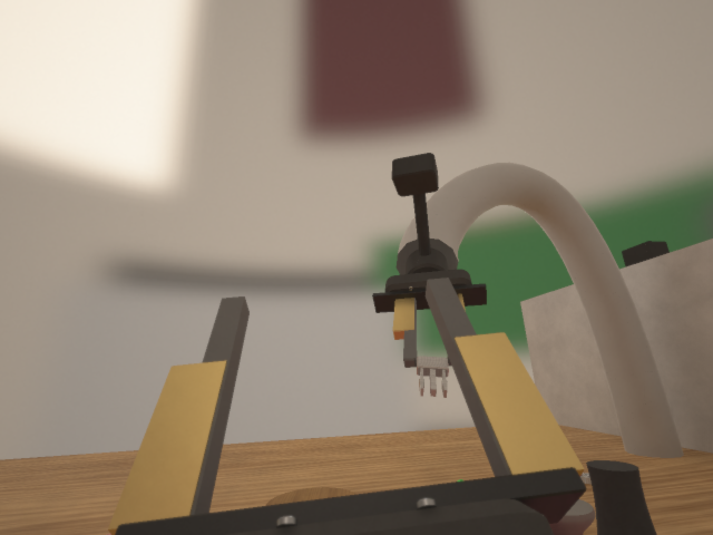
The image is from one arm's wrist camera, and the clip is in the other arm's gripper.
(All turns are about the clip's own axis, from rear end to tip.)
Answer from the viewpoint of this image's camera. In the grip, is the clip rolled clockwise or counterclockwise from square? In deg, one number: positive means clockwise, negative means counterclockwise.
8
